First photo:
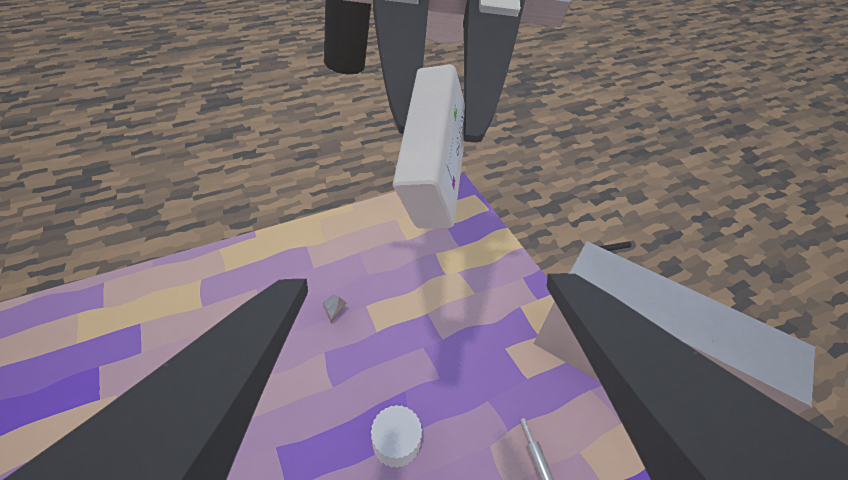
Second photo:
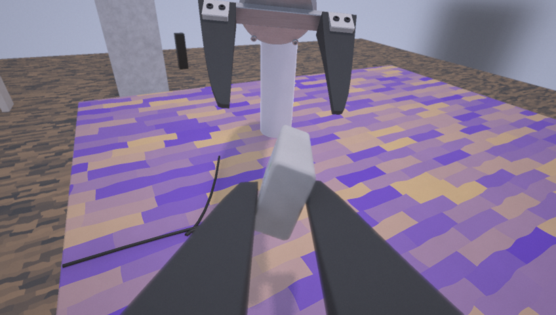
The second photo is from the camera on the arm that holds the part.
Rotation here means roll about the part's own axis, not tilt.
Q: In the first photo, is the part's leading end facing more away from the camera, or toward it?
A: toward

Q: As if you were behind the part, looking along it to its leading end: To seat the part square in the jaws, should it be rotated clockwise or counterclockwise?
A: counterclockwise
